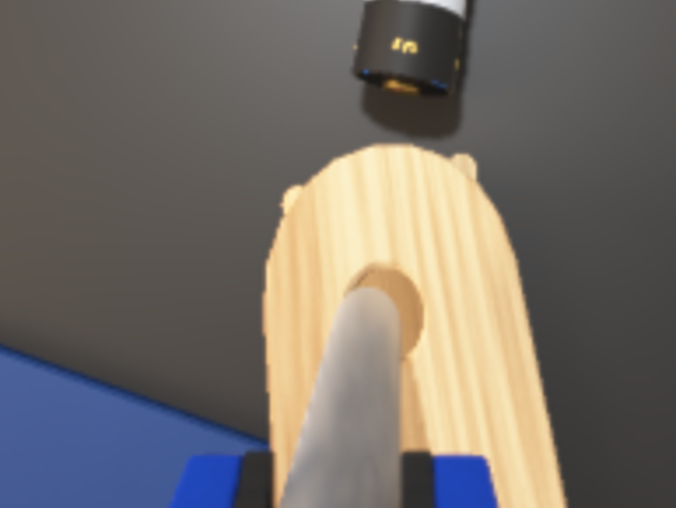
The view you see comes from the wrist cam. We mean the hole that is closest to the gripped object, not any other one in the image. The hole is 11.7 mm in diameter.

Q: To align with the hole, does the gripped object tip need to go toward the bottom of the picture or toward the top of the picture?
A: up

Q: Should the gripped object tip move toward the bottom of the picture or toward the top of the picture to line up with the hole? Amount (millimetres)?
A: up, 0.7 mm

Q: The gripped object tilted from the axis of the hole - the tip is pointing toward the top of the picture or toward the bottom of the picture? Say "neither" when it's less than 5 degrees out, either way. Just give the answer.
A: up

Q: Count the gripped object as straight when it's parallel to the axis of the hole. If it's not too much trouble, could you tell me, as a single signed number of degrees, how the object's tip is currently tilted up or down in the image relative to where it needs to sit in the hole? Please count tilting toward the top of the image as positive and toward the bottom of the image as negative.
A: +8°

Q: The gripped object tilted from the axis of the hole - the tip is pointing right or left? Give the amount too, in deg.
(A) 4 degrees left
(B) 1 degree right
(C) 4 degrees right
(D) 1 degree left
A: A

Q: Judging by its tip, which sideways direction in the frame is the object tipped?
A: Left

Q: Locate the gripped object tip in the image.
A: [366, 327]

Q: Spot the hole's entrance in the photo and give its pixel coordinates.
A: [384, 315]

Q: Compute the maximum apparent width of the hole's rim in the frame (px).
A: 99 px

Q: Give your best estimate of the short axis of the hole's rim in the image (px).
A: 78 px

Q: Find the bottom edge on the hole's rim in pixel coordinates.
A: [384, 366]

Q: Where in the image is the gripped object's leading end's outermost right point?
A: [400, 327]

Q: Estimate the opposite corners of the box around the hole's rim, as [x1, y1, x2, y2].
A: [345, 267, 424, 366]

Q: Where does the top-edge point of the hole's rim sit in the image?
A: [384, 267]

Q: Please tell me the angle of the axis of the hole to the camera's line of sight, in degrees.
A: 5 degrees

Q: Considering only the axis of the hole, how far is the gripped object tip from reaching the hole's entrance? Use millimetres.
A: Hard to tell from nearly end-on: about 0 to 16 mm. A side view would settle it.

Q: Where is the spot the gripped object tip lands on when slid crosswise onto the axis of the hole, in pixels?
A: [376, 321]

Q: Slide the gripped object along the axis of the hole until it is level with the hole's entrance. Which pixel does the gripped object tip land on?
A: [376, 321]

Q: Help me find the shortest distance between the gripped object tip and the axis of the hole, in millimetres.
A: 1.4 mm
